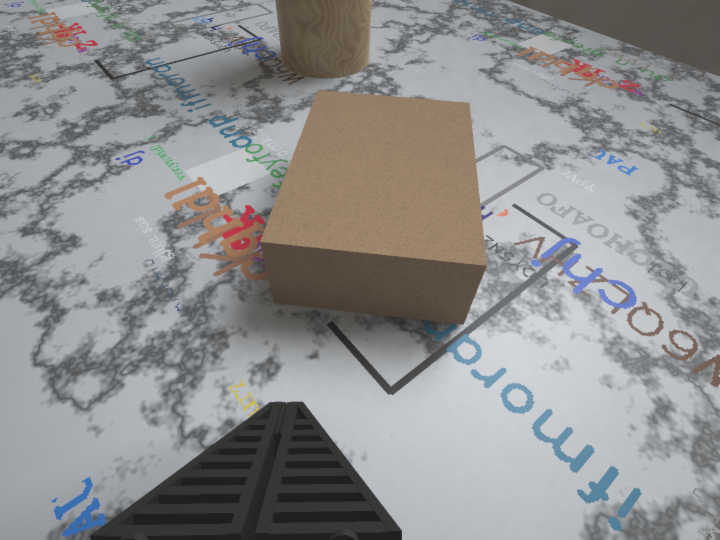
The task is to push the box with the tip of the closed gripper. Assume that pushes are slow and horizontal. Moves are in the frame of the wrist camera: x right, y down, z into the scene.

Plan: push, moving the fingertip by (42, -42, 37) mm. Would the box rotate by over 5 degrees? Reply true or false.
true
